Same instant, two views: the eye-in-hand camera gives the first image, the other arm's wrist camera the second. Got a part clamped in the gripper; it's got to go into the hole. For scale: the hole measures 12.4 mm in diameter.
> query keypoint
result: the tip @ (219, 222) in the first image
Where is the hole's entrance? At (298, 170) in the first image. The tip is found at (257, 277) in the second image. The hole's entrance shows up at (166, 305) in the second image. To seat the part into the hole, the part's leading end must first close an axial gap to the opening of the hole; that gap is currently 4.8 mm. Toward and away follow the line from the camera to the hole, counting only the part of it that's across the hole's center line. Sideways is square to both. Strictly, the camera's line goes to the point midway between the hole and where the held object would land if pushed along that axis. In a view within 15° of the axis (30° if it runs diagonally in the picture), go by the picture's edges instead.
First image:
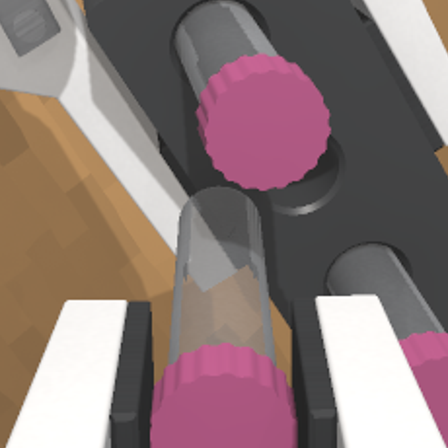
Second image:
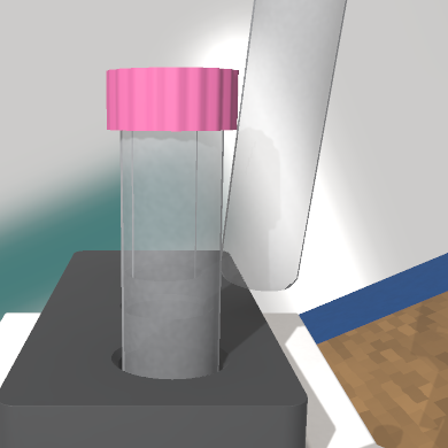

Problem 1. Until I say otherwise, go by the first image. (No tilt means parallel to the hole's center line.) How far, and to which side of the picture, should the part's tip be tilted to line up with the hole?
6° to the left
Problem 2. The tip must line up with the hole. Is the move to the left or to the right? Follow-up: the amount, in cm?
Right, 1.3 cm
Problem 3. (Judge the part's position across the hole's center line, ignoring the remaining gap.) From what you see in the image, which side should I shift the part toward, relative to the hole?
The right
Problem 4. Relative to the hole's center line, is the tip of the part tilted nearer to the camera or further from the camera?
Further
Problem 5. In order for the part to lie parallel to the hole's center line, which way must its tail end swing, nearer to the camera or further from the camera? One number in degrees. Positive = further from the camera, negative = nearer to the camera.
8
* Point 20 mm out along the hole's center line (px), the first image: (332, 231)
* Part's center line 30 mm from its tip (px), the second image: (290, 62)
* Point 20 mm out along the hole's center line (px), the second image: (167, 170)
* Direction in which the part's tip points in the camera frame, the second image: [-0.09, 0.93, 0.36]
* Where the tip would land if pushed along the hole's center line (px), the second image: (256, 309)
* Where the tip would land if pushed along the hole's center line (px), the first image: (214, 208)
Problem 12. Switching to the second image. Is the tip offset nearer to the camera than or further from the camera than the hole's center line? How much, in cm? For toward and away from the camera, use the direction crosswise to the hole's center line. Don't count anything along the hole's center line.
Nearer, 0.1 cm
